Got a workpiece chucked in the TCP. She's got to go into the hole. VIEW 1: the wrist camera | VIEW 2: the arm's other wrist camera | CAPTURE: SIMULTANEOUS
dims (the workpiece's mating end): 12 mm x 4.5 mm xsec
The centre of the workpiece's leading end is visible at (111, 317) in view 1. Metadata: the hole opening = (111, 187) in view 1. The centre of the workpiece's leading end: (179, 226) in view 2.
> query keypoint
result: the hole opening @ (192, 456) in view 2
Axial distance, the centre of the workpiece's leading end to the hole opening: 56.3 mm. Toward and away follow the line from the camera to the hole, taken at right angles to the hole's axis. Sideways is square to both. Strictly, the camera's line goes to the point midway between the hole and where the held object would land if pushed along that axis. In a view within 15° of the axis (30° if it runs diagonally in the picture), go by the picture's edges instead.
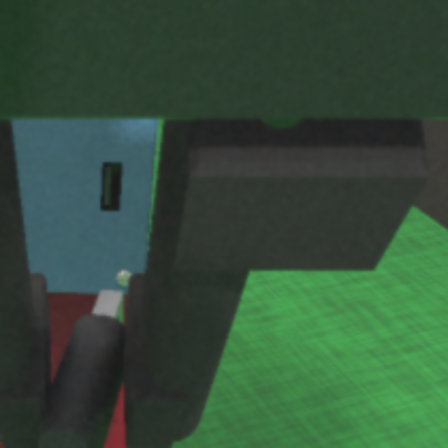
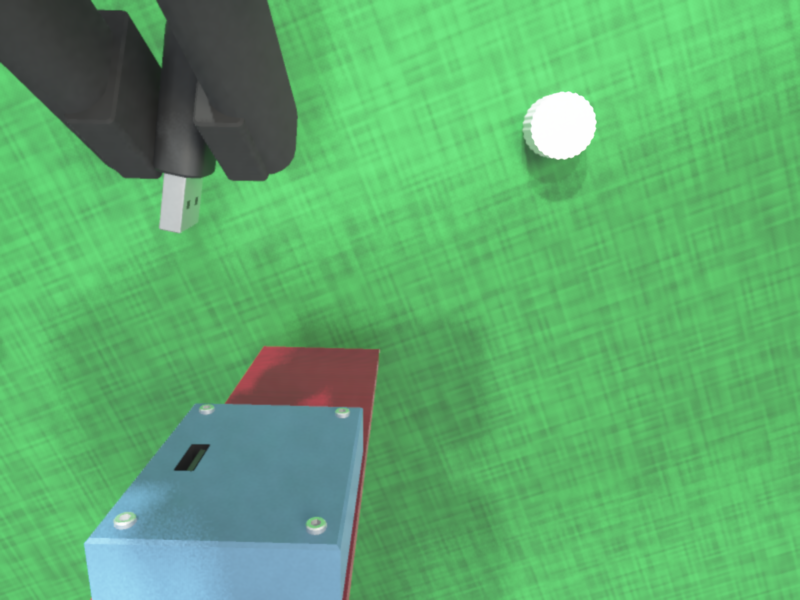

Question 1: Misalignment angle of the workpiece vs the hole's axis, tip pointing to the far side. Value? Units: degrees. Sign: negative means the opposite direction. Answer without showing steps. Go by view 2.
+6
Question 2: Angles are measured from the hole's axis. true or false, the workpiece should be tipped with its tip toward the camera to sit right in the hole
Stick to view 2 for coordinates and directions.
true
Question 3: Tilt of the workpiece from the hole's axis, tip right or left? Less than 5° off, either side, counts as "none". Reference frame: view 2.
Left
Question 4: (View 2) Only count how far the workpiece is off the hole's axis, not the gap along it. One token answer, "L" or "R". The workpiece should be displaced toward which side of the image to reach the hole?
L
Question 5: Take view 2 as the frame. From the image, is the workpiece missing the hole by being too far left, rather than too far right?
No
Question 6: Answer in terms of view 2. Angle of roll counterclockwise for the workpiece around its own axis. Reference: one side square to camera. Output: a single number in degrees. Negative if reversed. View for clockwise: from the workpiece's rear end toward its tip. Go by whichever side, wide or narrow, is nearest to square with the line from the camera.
-18
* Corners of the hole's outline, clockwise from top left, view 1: (102, 161), (122, 162), (120, 211), (100, 211)
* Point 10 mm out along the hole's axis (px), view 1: (112, 206)
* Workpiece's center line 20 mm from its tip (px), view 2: (188, 133)
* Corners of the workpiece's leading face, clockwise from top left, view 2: (158, 229), (178, 219), (198, 223), (180, 233)
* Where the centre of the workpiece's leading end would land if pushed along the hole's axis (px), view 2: (197, 455)
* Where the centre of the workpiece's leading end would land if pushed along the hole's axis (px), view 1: (107, 189)
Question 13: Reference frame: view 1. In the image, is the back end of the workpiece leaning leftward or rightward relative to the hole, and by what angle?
Leftward, 11°
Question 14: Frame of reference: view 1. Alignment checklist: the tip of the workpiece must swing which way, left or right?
left
